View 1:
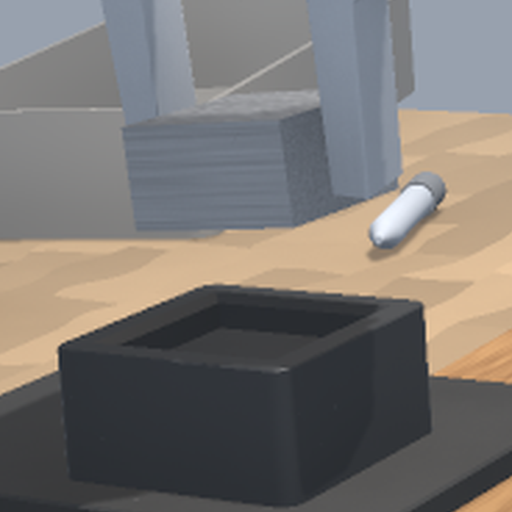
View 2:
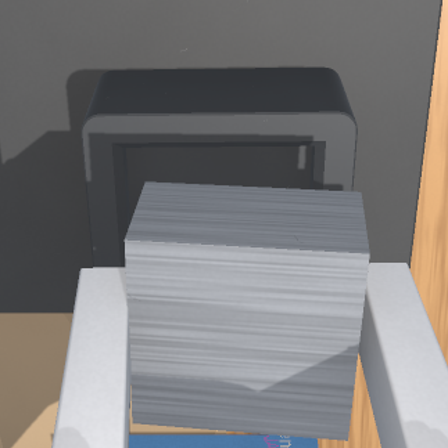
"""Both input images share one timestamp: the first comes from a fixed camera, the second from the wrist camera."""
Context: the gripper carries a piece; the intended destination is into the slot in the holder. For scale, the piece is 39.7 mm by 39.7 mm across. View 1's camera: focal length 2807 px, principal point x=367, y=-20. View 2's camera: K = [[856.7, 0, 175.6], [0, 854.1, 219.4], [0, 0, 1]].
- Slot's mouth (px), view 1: x=243, y=324
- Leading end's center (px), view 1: x=268, y=210
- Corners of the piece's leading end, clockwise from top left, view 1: x=136, y=231, x=246, y=193, x=399, y=188, x=293, y=228
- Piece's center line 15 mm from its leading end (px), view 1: x=259, y=139
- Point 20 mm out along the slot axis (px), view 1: x=236, y=231
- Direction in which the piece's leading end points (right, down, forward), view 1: [0.13, 0.99, 0.08]
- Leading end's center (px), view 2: x=248, y=277
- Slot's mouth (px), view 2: x=218, y=234
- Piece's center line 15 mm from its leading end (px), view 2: x=244, y=321
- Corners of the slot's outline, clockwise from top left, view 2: x=121, y=151, x=315, y=149, x=307, y=310, x=132, y=309
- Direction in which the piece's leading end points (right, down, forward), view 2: [0.13, -0.48, 0.87]
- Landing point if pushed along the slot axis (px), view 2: x=245, y=218
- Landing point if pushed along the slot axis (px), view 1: x=276, y=321
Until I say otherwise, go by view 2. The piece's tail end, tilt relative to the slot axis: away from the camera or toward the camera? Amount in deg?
1 degree toward
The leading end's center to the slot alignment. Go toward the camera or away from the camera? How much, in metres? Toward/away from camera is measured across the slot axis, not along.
0.0040 m away
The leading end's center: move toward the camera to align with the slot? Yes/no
No
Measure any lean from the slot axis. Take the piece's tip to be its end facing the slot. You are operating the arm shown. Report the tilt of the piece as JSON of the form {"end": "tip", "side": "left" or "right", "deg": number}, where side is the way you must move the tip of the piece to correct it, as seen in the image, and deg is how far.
{"end": "tip", "side": "left", "deg": 5}
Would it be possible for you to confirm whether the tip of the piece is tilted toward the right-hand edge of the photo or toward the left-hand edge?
It is tilted toward the right-hand edge.
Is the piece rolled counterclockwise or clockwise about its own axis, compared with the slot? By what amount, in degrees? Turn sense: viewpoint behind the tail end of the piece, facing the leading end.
1 degree clockwise
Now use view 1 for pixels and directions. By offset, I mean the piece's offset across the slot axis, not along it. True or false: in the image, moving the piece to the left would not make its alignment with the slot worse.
True
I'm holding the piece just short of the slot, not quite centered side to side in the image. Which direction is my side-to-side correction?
Leftward.
